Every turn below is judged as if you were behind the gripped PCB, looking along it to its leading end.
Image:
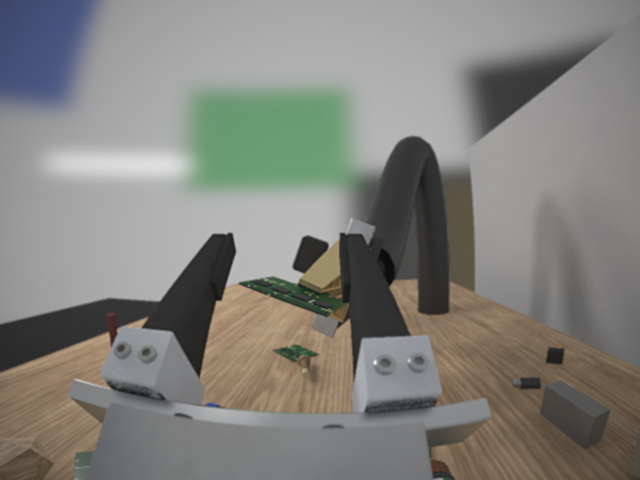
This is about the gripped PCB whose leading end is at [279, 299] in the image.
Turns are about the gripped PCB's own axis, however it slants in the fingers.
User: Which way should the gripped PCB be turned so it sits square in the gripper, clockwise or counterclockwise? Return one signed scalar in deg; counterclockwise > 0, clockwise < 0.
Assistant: +6
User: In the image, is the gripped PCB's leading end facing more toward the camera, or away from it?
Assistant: Toward
